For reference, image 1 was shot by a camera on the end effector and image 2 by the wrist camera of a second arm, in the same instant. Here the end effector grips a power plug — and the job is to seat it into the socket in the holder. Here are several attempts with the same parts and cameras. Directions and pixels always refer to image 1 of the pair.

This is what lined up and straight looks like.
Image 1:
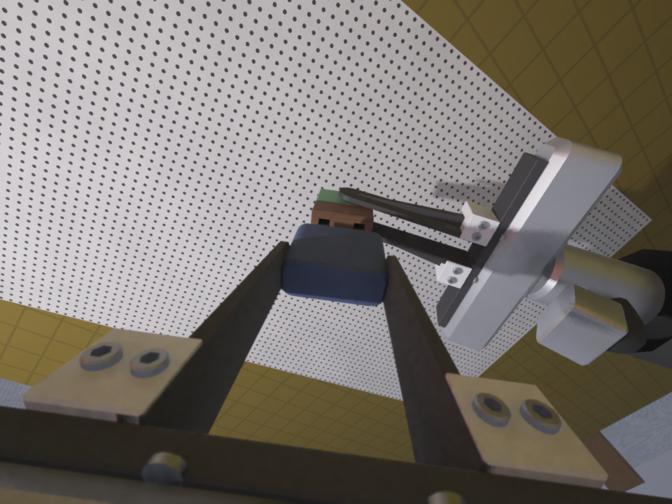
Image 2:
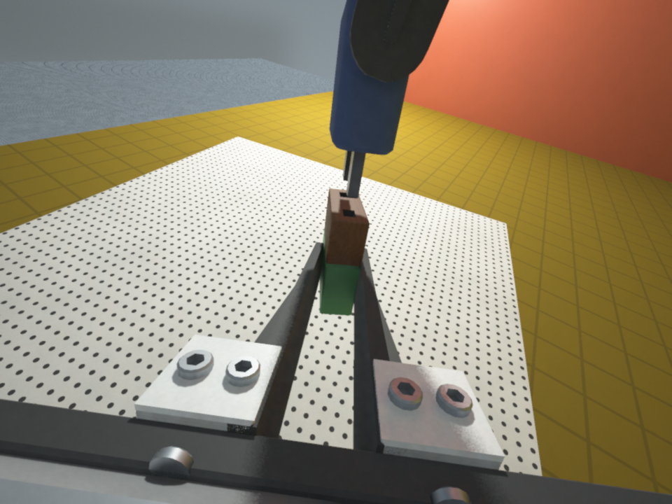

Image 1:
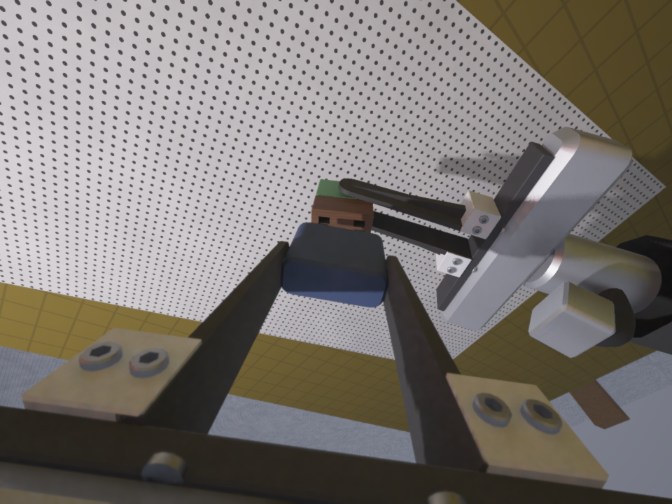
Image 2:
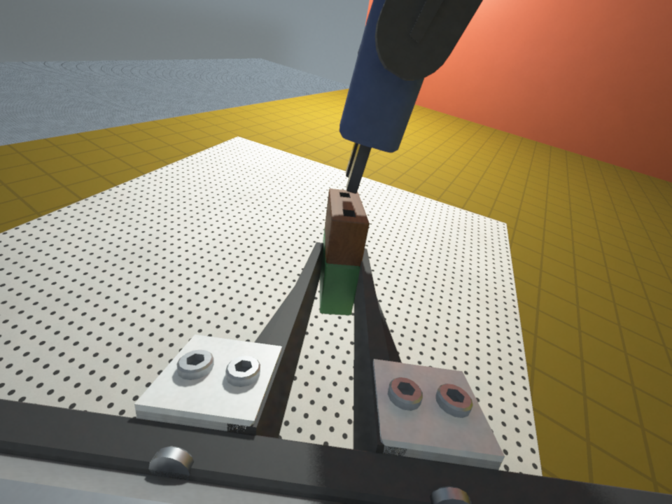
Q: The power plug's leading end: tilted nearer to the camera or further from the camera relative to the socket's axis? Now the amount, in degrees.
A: 9° further
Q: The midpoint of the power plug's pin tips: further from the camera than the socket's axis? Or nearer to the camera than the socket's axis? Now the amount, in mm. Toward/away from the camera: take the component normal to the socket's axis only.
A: 0.1 mm nearer
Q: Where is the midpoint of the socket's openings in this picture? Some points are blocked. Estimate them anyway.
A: (341, 222)

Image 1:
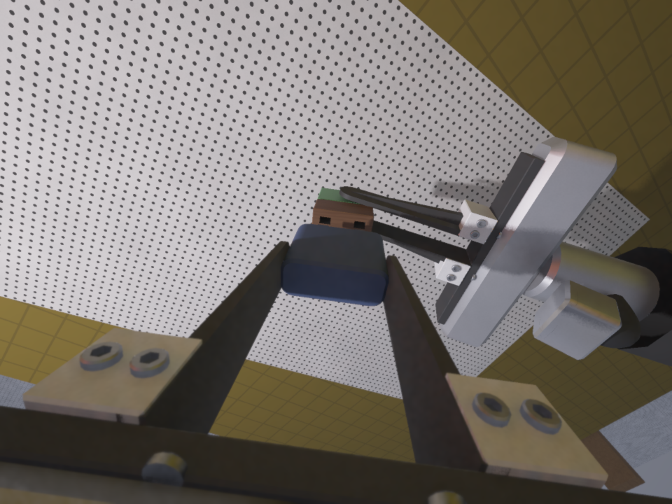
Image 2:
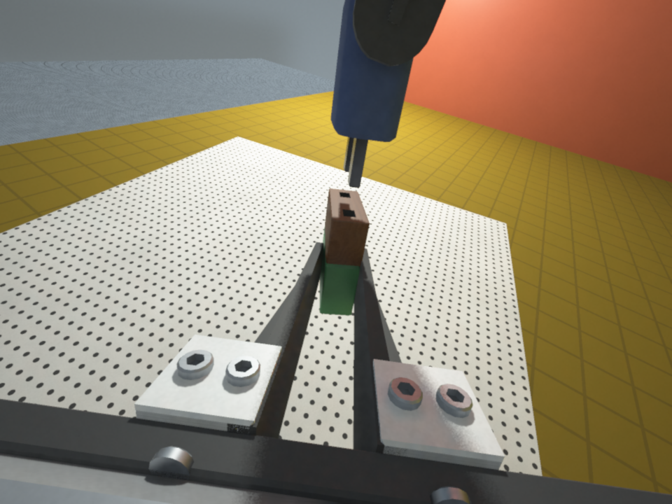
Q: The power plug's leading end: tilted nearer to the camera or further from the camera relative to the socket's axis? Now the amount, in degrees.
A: 0°
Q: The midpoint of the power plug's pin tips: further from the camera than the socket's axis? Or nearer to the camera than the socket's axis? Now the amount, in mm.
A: 0.0 mm
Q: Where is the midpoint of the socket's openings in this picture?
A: (342, 222)

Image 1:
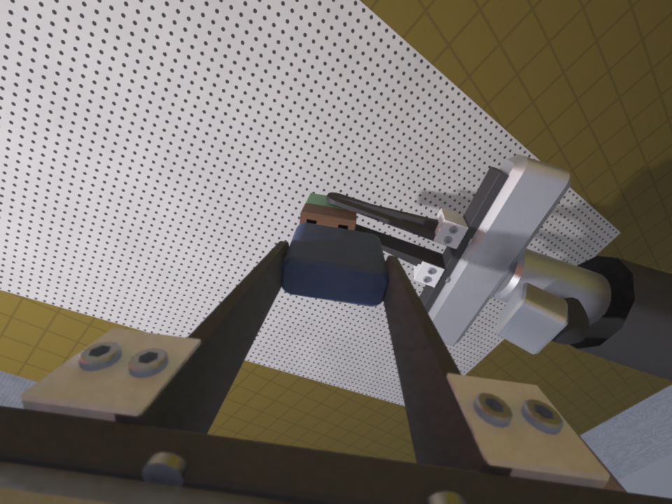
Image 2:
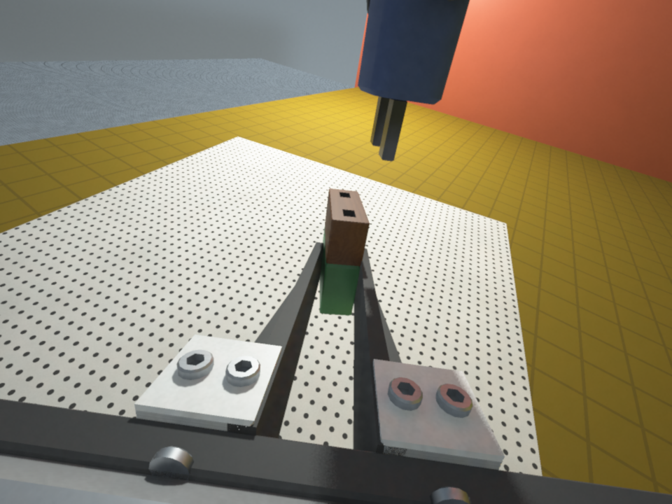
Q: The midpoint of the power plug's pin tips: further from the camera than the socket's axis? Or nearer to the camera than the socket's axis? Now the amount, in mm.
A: 8.4 mm nearer
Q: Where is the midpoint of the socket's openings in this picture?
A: (327, 225)
